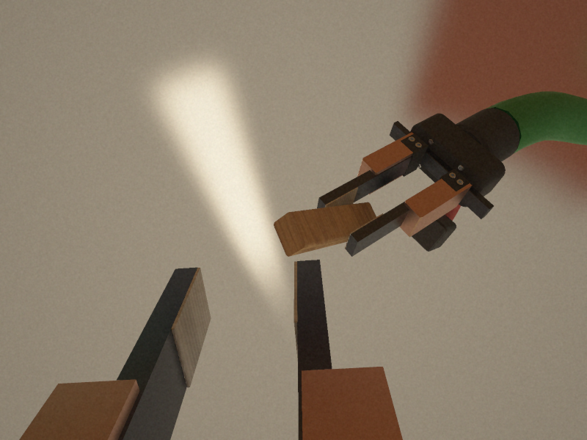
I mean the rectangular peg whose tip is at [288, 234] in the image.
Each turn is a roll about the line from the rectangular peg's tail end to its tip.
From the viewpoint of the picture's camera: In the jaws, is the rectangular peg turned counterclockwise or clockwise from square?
Clockwise
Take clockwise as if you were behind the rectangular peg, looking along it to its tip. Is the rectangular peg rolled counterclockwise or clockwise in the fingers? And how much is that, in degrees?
18 degrees counterclockwise
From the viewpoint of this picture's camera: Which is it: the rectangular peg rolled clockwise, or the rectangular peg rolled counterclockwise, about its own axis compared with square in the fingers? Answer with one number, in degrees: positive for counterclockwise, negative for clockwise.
-18
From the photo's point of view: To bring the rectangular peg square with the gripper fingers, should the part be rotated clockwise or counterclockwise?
Counterclockwise
